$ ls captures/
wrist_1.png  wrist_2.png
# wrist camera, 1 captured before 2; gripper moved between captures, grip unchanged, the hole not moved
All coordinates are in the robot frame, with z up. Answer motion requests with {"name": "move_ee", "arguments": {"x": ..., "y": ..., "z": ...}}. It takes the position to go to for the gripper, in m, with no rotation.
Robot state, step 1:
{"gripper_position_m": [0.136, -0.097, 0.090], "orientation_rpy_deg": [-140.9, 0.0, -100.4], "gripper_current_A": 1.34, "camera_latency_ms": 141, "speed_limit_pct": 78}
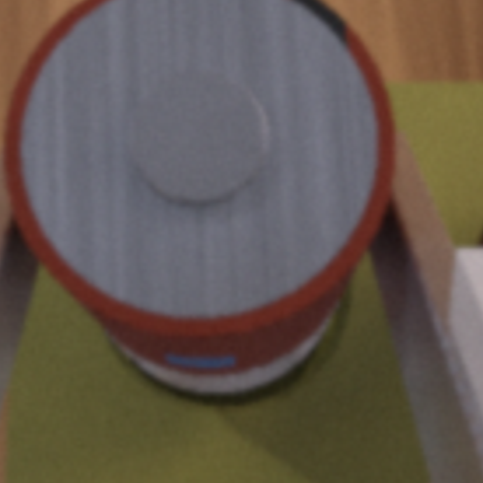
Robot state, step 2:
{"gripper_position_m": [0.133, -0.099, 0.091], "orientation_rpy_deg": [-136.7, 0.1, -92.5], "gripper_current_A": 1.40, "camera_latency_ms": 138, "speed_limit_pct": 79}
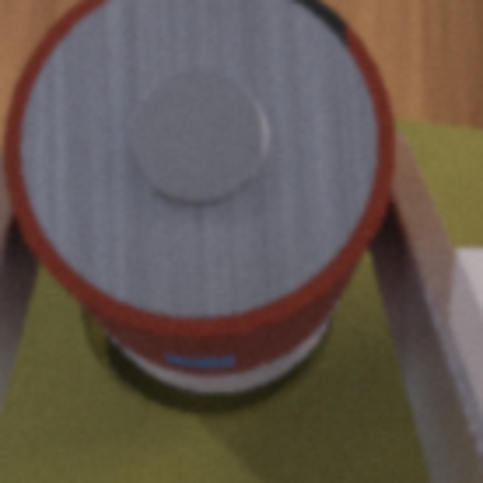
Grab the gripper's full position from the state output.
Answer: [0.133, -0.099, 0.091]
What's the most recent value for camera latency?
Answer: 138 ms
